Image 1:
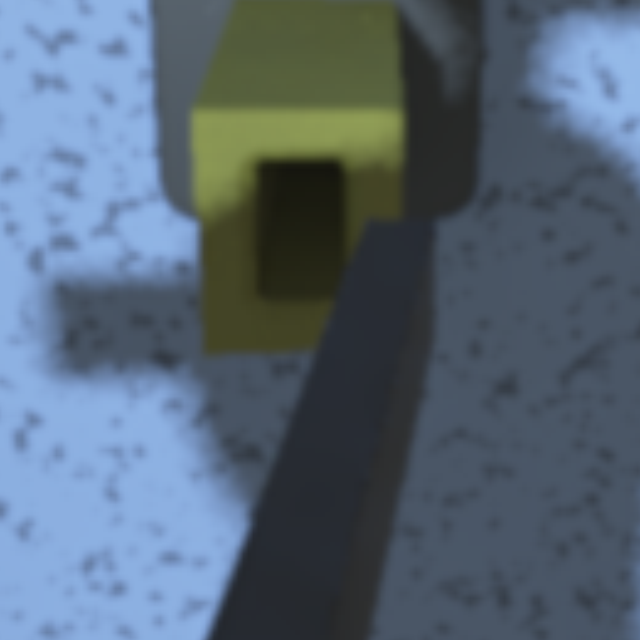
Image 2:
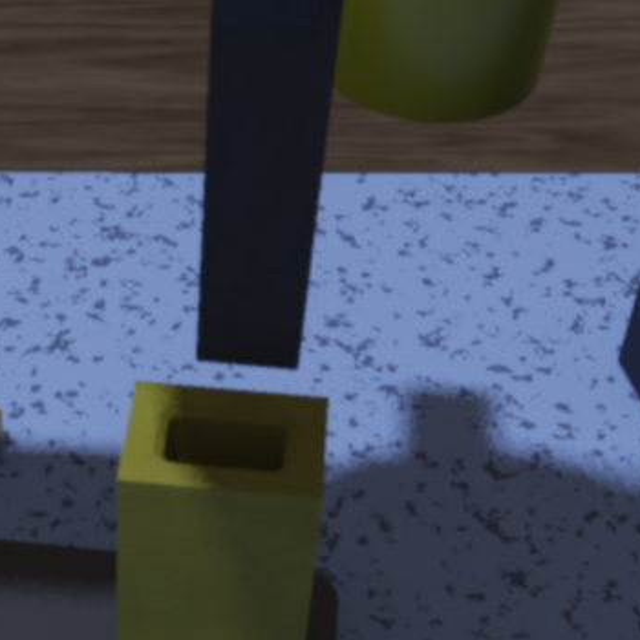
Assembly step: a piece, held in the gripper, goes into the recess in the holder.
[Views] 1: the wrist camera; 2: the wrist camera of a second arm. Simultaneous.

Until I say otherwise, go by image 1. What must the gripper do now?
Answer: Tilt the piece's tail end 8° to the right, pivoting on its leading end. Shift the piece 11 mm to the left and 2 mm nearer to the camera. Then slide it straight in.
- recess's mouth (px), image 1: (300, 235)
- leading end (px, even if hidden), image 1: (402, 279)
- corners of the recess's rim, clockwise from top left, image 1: (250, 160), (347, 160), (348, 306), (255, 308)
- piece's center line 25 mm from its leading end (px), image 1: (368, 394)
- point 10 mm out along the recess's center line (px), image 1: (296, 272)
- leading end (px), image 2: (248, 351)
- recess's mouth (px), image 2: (225, 437)
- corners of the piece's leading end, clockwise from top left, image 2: (203, 331), (297, 339), (294, 371), (199, 363)
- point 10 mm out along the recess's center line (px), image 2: (228, 387)
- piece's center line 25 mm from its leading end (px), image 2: (258, 233)
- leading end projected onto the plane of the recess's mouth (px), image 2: (245, 389)
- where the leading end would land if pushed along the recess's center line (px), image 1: (400, 250)
